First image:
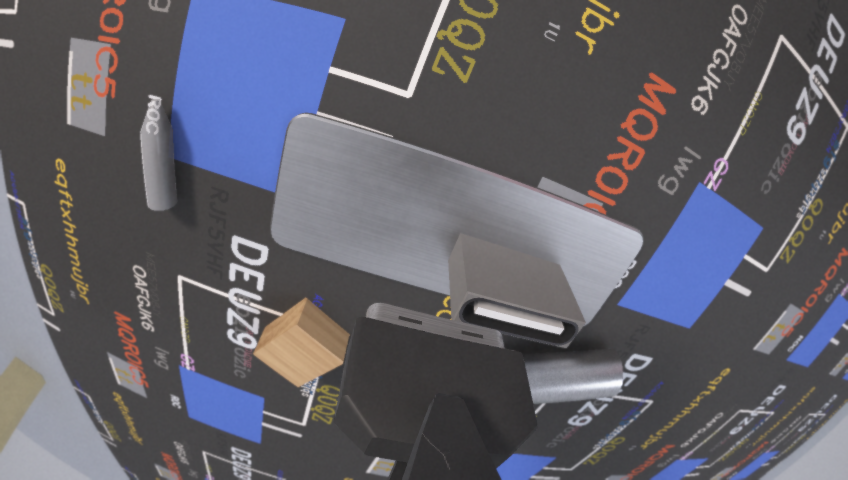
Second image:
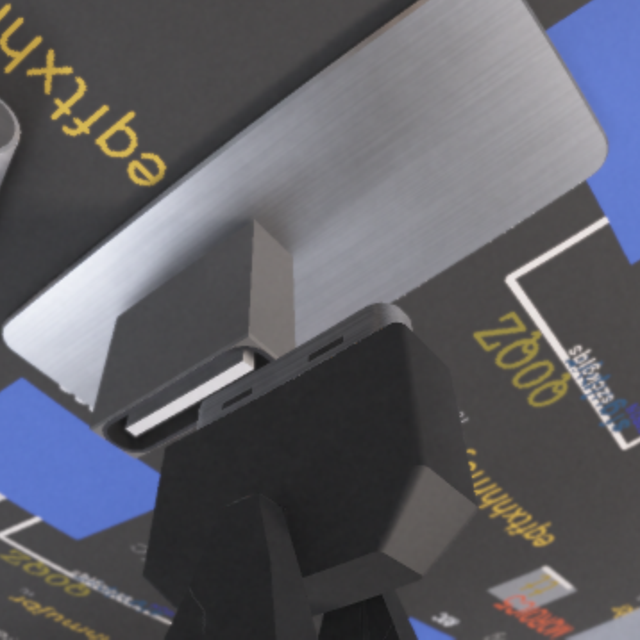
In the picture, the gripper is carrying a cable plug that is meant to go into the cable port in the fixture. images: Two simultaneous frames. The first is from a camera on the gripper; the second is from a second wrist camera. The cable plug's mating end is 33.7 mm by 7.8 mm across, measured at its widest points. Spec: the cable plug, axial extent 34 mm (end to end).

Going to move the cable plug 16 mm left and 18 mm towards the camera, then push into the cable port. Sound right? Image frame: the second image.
No. That move goes the wrong way. Move the cable plug 16 mm left and 18 mm away from the camera. Then push it straight in.
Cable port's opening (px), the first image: (522, 323)
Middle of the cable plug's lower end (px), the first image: (436, 327)
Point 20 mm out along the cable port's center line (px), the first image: (536, 381)
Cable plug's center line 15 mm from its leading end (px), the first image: (437, 378)
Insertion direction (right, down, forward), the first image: [0.02, -0.51, 0.86]
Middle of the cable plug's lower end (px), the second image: (299, 371)
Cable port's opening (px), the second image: (185, 405)
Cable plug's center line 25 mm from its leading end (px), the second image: (297, 532)
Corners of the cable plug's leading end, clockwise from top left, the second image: (191, 406), (385, 293), (420, 328), (228, 433)
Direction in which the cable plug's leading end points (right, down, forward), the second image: [0.01, -0.54, 0.84]
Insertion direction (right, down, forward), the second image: [-0.03, -0.55, 0.83]
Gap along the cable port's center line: 8 mm
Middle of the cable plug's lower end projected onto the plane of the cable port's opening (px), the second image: (298, 330)
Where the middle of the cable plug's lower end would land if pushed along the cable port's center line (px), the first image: (435, 305)
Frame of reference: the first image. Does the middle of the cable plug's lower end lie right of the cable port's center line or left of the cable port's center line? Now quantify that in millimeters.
Left, 22 mm
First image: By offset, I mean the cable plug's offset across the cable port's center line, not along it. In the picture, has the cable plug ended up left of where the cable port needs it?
Yes
